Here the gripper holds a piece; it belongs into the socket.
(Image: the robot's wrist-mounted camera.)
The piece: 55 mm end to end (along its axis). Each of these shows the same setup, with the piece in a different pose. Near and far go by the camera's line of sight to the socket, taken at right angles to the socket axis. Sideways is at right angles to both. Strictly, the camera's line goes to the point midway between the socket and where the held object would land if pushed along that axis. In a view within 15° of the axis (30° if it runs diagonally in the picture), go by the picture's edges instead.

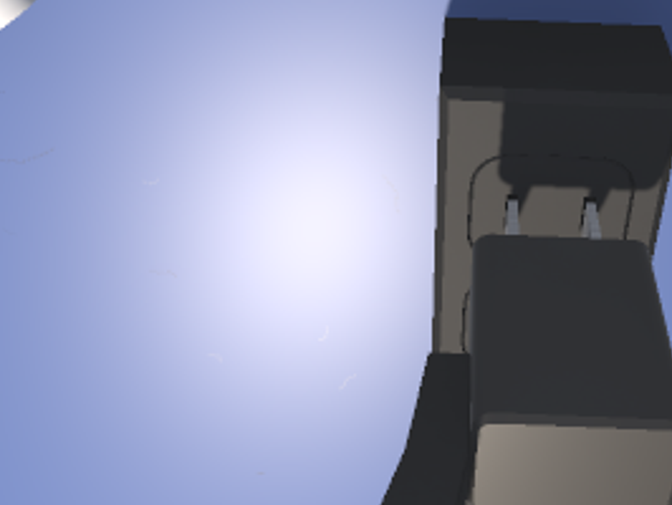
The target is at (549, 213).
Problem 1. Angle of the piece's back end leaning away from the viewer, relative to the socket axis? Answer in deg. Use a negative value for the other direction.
0

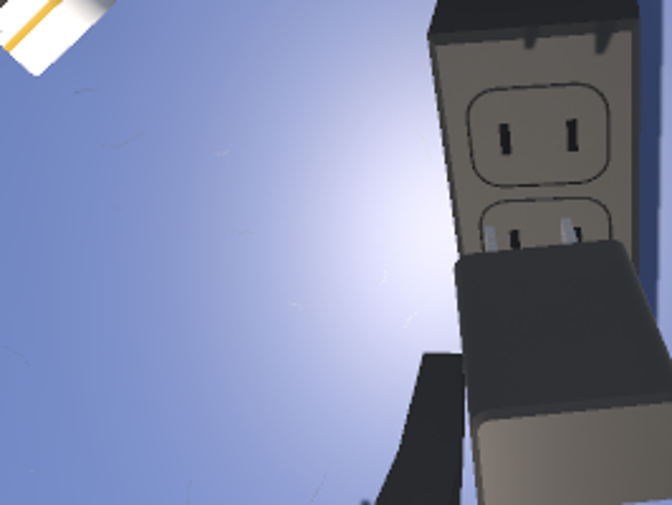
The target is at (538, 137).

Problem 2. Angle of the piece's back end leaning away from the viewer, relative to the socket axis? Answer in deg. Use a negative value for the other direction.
-6

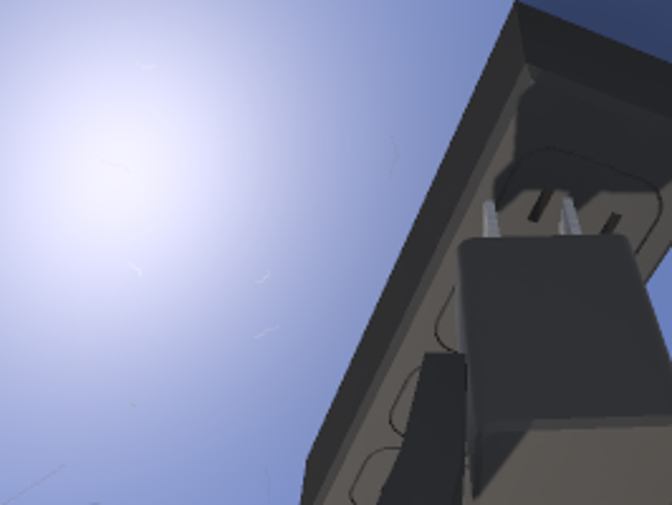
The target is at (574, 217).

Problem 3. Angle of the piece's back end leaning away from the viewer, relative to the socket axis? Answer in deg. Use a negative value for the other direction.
2

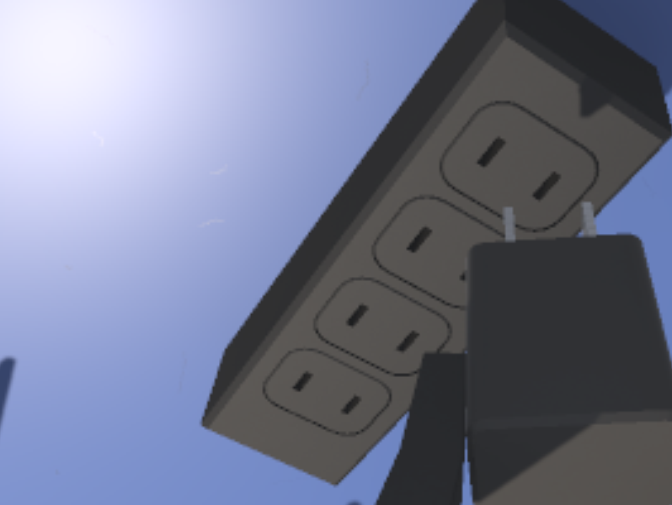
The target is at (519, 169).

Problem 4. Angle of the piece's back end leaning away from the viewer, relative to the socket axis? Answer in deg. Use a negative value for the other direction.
-2

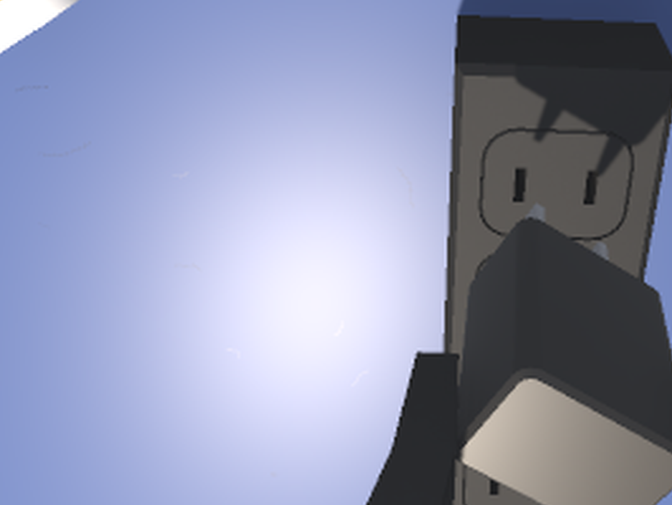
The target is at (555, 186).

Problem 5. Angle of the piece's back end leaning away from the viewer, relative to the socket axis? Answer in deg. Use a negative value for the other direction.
-1

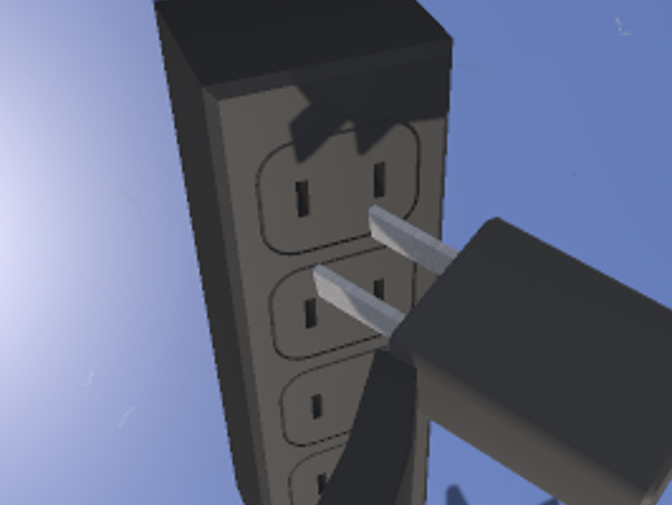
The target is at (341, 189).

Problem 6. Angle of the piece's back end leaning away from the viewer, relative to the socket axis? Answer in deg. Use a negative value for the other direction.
18

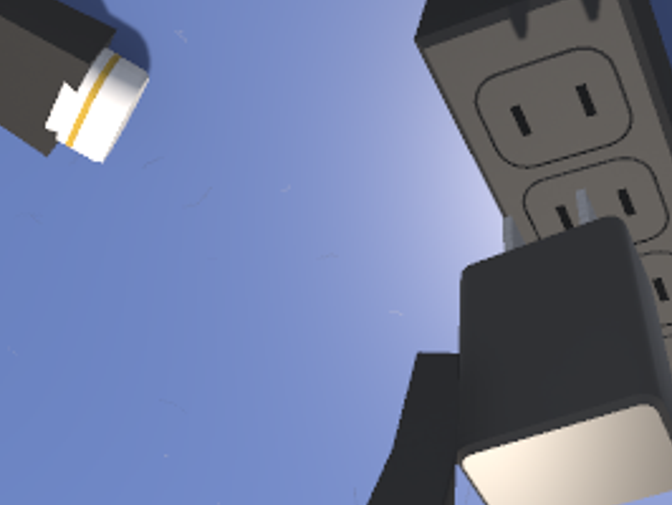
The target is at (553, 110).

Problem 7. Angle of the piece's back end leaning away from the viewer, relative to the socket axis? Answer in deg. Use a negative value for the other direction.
-5

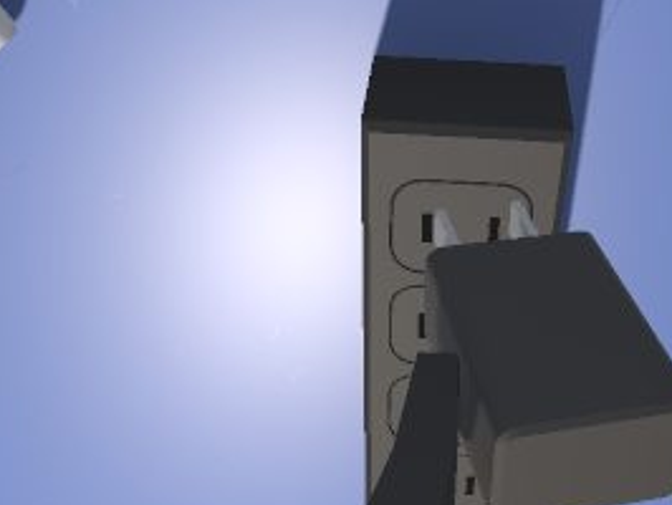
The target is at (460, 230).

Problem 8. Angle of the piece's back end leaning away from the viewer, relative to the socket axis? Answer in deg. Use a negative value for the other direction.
0
